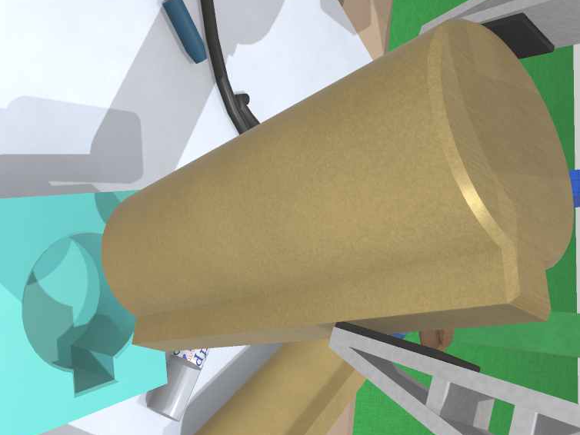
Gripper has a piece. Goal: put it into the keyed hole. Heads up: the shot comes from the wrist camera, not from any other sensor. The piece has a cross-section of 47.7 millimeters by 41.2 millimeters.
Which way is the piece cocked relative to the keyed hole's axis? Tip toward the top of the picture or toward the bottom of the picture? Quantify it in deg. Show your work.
Tip at (162, 255)
50 mm back along its center line: (275, 217)
If it were straight, that would be at (296, 259)
The difference has a component of 38.8 px toward the top of the picture
At about 4.3 px/mm, that's 38.8 / 4.3 = 9.0 mm
Its tail end leans asin(9.0 / 50) = 10° that way, so its tip points toward the bottom of the picture
Final answer: down, 10°

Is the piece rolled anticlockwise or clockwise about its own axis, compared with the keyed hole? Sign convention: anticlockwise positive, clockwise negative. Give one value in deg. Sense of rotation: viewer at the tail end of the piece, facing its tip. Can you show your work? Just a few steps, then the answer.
Across its tip, its midline runs from (149, 332) to (174, 188)
Matched to the keyed hole, that would run from (178, 331) to (147, 183)
So it's rolled about 25° clockwise
Final answer: -25

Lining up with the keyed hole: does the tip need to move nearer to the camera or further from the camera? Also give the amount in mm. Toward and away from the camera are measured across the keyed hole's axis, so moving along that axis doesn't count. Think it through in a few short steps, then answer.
Tip at (162, 255), keyed hole at (90, 299)
Gap along the axis ≈ 34.9 mm
Pushed straight in, it lands at (100, 254)
Its miss has a component of 4.1 px further from the camera
Scale that way ≈ 2.53 px/mm
Offset = 4.1 / 2.53 = 1.6 mm
Final answer: nearer, 1.6 mm

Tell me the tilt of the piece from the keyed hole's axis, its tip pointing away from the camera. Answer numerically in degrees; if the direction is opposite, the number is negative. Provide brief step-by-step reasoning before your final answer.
Tip at (162, 255)
50 mm back along its center line: (275, 217)
If it were straight, that would be at (296, 259)
The difference has a component of 18.7 px nearer to the camera
At about 2.73 px/mm, that's 18.7 / 2.73 = 6.8 mm
Its tail end leans asin(6.8 / 50) = 8° that way, so its tip points further from the camera
Final answer: +8

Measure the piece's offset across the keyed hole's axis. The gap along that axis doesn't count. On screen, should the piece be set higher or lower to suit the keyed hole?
lower

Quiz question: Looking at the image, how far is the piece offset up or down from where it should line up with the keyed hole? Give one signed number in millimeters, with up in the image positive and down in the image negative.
+15.7 mm
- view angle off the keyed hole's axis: 31°
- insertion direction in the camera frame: [-0.70, 0.08, 0.71]
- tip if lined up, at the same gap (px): (152, 308)
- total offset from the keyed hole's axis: 15.8 mm
